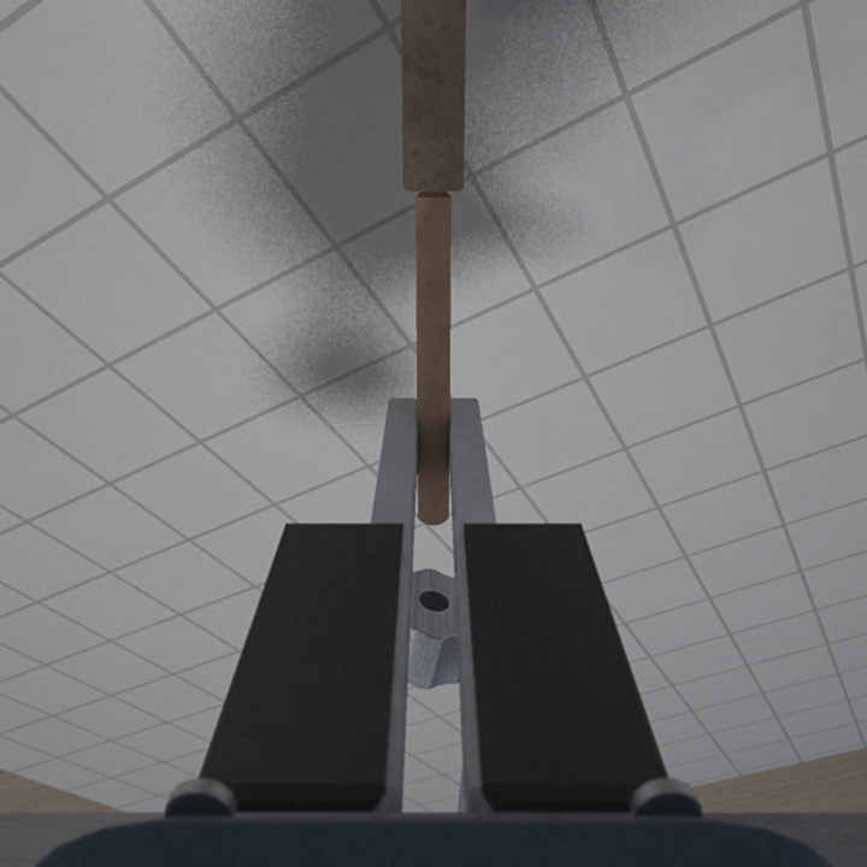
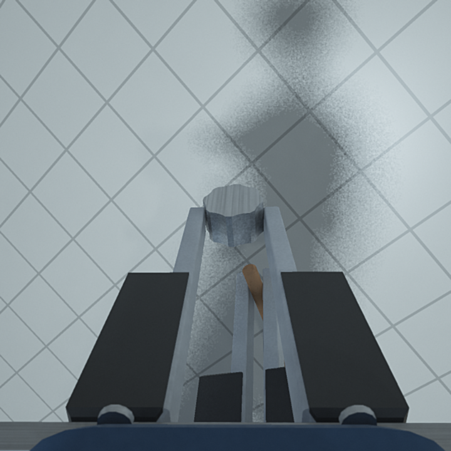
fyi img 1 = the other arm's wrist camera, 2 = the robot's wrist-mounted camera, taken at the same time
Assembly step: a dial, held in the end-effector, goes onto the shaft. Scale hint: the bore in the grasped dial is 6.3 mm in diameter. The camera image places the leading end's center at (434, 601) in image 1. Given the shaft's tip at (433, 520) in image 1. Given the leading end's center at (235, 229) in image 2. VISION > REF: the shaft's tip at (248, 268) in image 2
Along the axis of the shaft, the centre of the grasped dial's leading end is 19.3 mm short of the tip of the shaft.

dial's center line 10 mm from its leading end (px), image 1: (424, 638)
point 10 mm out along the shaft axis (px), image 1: (433, 567)
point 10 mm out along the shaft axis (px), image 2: (242, 251)
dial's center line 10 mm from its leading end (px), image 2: (233, 206)
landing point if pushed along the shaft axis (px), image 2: (248, 262)
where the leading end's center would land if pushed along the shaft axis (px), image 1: (434, 513)
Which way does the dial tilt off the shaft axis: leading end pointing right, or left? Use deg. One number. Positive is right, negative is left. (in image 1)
+12
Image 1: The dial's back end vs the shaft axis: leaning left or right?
left
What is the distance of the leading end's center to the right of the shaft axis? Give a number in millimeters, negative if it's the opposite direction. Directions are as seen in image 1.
+0.1
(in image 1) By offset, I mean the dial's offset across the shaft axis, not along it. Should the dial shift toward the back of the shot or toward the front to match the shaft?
Toward the front
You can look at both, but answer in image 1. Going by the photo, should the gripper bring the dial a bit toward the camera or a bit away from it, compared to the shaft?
A bit toward the camera, 3.1 mm.
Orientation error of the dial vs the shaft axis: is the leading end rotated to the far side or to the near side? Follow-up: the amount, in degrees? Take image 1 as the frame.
near side, 8 degrees
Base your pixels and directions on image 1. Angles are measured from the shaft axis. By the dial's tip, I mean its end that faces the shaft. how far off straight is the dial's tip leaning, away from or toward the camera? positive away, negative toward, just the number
-8°
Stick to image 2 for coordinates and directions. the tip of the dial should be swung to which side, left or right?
right
